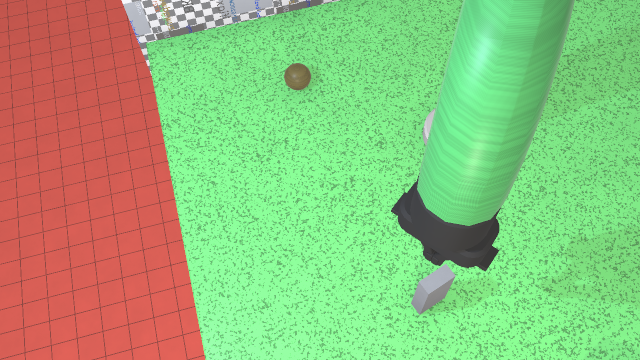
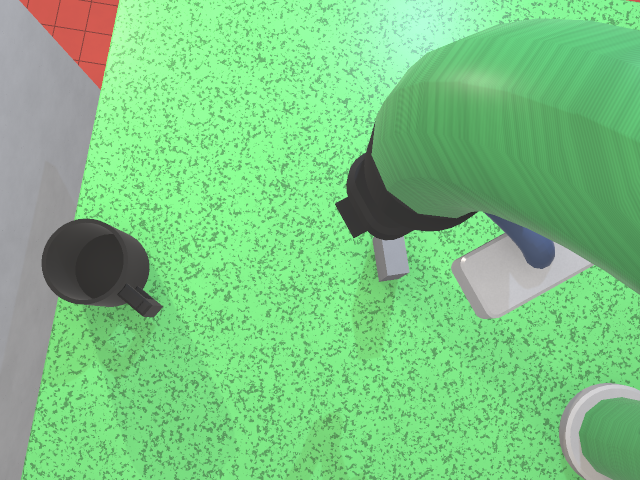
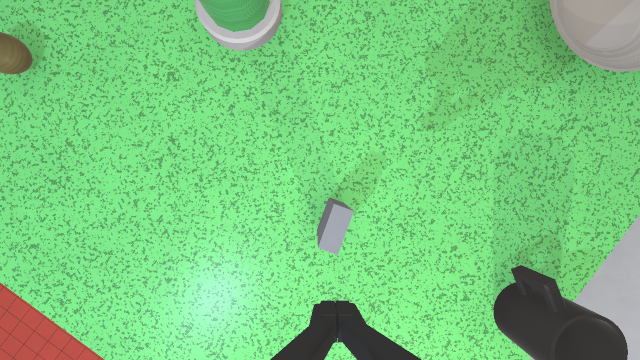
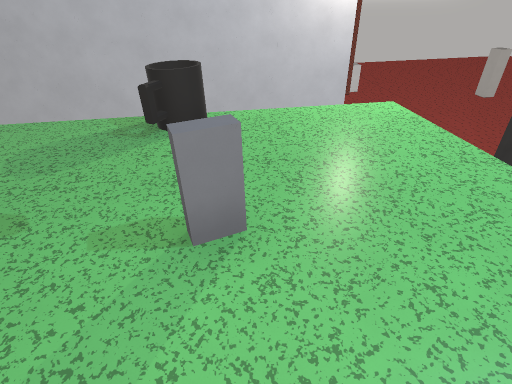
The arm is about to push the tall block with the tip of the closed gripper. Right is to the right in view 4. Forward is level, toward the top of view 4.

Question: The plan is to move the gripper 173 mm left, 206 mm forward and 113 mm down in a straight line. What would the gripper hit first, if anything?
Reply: Nothing
